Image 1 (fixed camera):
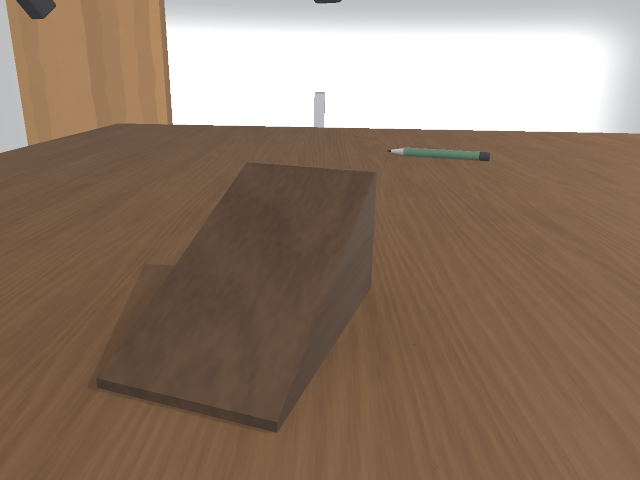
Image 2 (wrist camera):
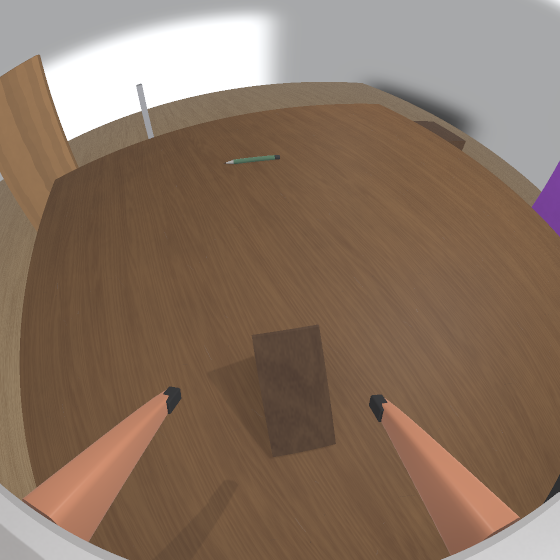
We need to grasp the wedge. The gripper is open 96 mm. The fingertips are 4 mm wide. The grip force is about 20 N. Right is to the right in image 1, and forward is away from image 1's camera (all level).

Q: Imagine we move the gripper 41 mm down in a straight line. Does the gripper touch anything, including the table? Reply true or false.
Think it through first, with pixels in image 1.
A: Path of the gripper's tip: (162, 5) to (173, 163)
Height above the table: 97 mm to 56 mm
Nothing is in the way.
Answer: false
